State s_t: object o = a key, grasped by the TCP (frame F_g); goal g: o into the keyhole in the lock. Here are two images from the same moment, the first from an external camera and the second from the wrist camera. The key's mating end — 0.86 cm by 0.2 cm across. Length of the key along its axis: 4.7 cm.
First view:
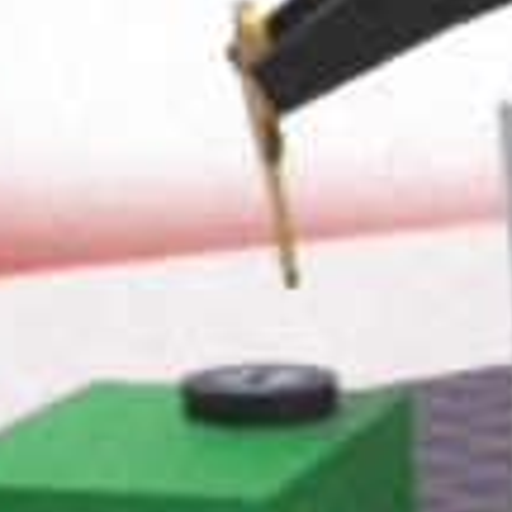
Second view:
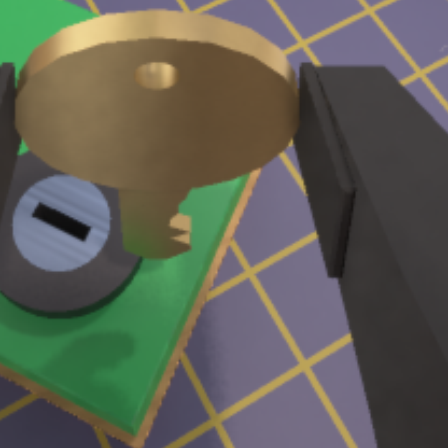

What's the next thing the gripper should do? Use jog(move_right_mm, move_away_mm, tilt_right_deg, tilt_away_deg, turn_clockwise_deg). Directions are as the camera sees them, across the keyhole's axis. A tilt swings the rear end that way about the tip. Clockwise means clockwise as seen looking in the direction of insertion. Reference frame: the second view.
jog(-12.3, 10.5, -1, -8, 26)
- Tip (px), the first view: x=291, y=287
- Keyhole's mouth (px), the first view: x=259, y=377
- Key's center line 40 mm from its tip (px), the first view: x=250, y=42
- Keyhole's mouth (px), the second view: x=61, y=221
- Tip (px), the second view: x=157, y=251
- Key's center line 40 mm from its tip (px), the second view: x=157, y=74
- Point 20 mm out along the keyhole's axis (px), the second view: x=45, y=174
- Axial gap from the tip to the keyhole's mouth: 12.1 mm
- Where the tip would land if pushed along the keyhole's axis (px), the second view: x=157, y=273
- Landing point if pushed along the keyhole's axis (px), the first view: x=294, y=359
